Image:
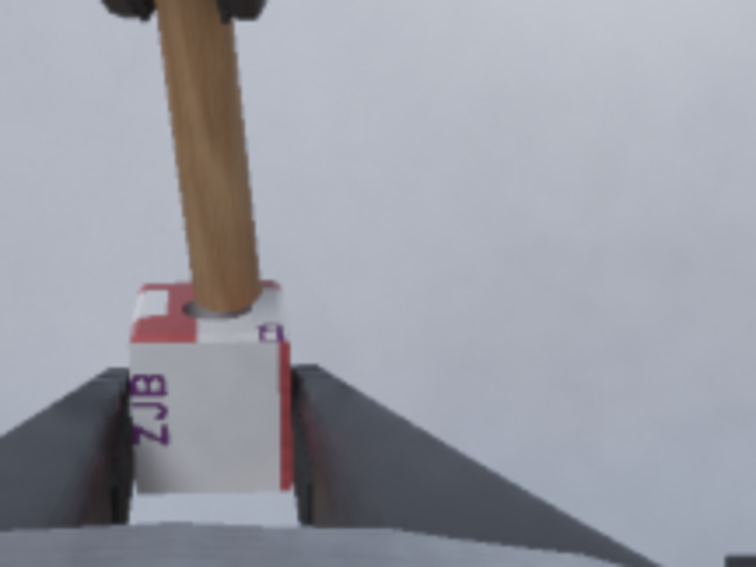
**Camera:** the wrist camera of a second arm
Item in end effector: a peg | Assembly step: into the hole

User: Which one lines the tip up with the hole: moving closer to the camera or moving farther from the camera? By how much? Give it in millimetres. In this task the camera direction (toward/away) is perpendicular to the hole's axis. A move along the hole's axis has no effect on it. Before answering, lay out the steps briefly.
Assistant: Tip at (227, 292), hole at (217, 308)
Gap along the axis ≈ 2.5 mm
Pushed straight in, it lands at (228, 311)
Its miss has a component of 3.5 px closer to the camera
Scale that way ≈ 2.61 px/mm
Offset = 3.5 / 2.61 = 1.3 mm
Answer: Farther, 1.3 mm

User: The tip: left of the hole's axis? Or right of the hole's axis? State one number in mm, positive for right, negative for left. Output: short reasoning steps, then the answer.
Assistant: Tip at (227, 292), hole at (217, 308)
Gap along the axis ≈ 2.5 mm
Pushed straight in, it lands at (228, 311)
Its miss has a component of 11.0 px right
Scale that way ≈ 7.86 px/mm
Offset = 11.0 / 7.86 = 1.4 mm
Answer: 1.4

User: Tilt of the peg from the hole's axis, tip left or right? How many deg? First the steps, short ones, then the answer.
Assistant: Tip at (227, 292)
30 mm back along its center line: (201, 76)
If it were straight, that would be at (222, 58)
The difference has a component of 20.4 px left
At about 8.42 px/mm, that's 20.4 / 8.42 = 2.4 mm
Its tail end leans asin(2.4 / 30) = 5° that way, so its tip points right
Answer: Right, 5°

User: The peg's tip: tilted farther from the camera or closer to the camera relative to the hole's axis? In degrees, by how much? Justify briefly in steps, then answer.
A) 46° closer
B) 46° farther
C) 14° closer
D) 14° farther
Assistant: If it were straight, the peg would be seen about 71° from end-on
It's seen about 57° from end-on
Its tail end leans 71 - 57 = 14° closer to the camera, so its tip points farther from the camera
Answer: D

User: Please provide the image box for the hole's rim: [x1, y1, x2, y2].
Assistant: [181, 296, 252, 320]

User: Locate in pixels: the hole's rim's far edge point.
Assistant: (216, 296)

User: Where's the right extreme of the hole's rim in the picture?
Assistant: (252, 307)
